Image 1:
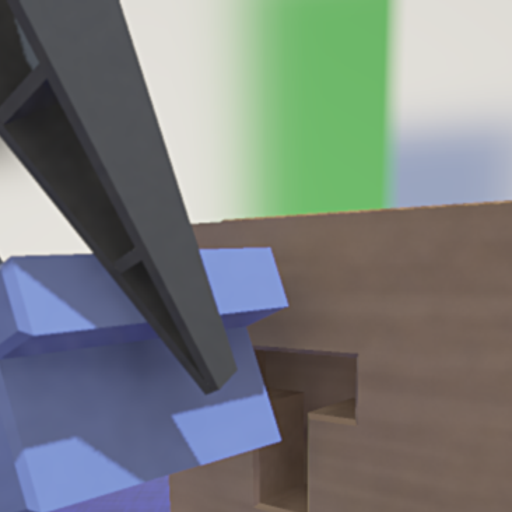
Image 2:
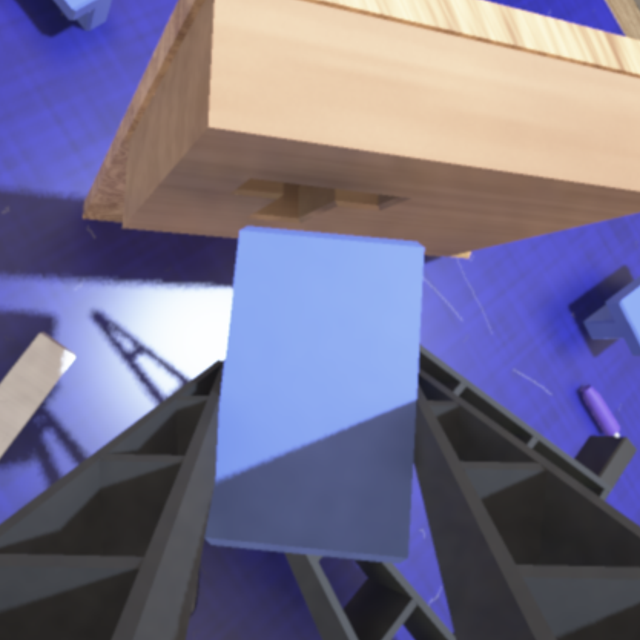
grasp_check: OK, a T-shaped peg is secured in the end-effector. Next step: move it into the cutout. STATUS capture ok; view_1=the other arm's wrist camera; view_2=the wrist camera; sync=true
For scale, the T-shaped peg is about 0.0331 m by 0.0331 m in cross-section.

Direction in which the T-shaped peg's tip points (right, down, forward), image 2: [0.09, -0.97, 0.24]
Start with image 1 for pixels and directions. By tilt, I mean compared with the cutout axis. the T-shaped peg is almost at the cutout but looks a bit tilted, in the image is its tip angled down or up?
its tip is angled down.
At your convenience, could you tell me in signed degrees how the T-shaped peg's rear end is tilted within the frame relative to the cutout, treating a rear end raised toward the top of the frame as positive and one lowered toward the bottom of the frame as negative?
+2°
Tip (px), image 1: (238, 363)
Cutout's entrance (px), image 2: (301, 206)
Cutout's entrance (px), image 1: (279, 433)
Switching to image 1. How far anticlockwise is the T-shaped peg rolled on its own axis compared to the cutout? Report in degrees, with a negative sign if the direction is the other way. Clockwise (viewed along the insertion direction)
22
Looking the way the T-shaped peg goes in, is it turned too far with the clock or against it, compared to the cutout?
Against it
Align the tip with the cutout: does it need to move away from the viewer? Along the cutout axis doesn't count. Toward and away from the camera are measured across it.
Yes
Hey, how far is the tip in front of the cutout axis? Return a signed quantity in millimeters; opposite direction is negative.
4.9
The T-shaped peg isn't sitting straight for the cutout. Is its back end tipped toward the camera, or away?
Away
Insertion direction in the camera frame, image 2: [0.02, -0.98, 0.21]
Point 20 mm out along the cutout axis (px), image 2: (299, 293)
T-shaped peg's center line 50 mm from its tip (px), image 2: (305, 513)
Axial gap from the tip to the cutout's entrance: 12.6 mm
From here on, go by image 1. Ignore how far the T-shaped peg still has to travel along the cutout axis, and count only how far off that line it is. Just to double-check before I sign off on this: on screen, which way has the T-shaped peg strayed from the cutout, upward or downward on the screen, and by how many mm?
Upward, 15.8 mm
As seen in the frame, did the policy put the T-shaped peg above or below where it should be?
Above
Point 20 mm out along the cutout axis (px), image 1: (218, 454)
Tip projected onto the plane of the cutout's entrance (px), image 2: (328, 190)
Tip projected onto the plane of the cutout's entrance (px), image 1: (277, 355)
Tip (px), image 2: (328, 250)
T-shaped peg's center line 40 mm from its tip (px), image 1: (64, 395)
